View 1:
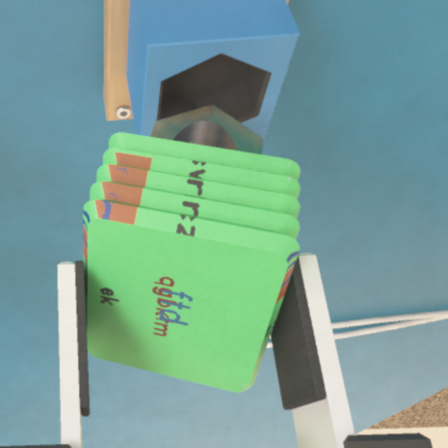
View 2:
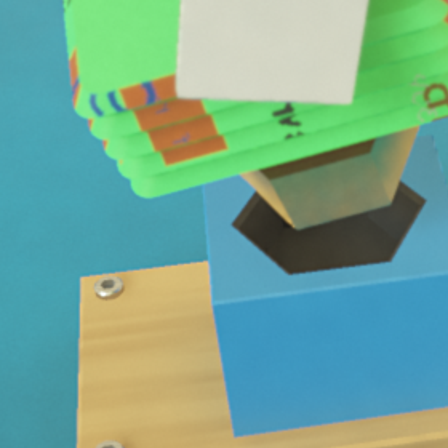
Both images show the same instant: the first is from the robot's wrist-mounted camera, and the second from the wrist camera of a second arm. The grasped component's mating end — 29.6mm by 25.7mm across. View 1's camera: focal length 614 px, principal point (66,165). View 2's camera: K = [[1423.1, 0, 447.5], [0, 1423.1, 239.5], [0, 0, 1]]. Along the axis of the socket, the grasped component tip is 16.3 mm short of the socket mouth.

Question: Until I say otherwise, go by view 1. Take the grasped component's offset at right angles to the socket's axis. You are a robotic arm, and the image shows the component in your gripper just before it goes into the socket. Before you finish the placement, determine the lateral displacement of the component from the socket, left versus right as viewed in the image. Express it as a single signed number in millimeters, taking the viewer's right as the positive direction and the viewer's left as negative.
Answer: -4.9 mm
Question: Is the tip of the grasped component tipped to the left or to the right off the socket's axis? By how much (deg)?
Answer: 14.7° right
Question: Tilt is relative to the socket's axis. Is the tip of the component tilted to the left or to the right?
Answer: The tip is tilted to the right.
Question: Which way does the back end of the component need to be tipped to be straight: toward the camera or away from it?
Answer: The back end needs to be tipped away from the camera.
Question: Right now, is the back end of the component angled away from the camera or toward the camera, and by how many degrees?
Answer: Toward the camera, 18.0 degrees
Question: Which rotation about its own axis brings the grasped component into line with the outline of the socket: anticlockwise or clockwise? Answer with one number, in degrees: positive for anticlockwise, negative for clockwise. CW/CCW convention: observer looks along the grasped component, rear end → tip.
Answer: 0.0
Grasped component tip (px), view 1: (204,150)
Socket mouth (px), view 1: (211,99)
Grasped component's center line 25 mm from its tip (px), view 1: (191,220)
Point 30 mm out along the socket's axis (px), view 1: (237,192)
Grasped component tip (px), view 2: (331,150)
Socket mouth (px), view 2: (329,212)
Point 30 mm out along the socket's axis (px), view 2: (316,59)
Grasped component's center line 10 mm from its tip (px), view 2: (315,116)
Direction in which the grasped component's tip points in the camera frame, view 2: [0.16, 0.46, 0.87]
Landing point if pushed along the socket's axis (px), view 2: (337,230)
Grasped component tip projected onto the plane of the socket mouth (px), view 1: (192,102)
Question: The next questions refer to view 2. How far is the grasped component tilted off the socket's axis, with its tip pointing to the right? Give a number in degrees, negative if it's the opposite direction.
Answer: 10.9
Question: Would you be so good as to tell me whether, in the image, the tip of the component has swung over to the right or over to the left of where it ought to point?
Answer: It has swung 10.9° over to the right.
